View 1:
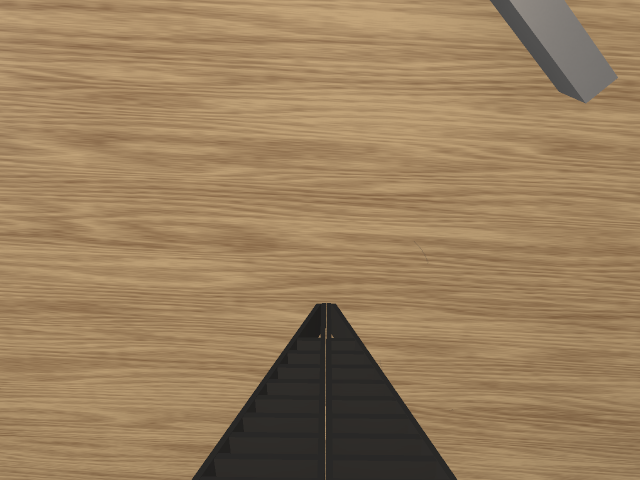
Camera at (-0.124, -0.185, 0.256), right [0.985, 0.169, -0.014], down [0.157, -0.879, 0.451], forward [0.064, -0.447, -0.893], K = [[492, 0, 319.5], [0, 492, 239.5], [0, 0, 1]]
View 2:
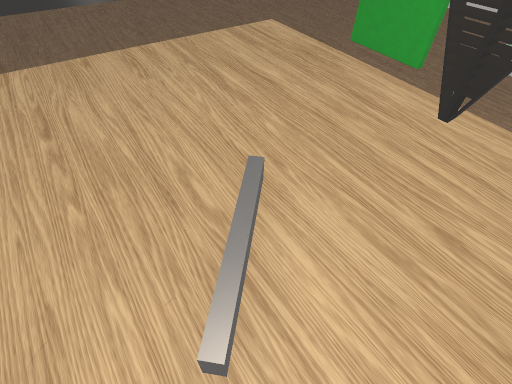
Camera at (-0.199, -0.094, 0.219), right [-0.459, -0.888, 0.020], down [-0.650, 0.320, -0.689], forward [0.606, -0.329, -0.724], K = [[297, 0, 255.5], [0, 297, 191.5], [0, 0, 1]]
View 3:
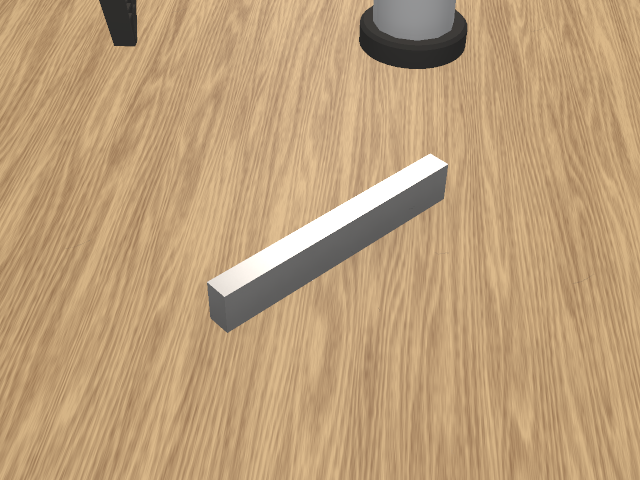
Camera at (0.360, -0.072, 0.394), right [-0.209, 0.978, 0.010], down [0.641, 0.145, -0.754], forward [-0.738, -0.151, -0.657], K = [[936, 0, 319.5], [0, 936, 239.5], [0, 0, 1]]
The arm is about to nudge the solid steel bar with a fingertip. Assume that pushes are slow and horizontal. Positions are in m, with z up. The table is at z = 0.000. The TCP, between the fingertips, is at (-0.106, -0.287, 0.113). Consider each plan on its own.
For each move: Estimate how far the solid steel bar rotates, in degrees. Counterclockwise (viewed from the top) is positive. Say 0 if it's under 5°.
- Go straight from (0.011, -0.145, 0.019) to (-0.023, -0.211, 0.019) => -18
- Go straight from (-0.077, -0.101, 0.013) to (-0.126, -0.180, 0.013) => 41
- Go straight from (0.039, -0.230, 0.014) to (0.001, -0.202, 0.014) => 0
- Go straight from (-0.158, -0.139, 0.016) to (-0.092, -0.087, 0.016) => -30
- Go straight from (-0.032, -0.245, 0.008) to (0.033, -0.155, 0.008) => 30
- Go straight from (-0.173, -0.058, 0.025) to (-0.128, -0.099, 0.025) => 0
